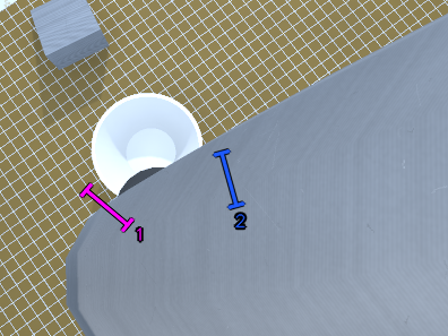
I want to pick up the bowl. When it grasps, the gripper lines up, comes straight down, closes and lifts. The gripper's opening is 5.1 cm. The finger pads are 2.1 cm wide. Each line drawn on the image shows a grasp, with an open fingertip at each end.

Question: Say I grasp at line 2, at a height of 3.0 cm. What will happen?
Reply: The fingers miss it, and close on air.
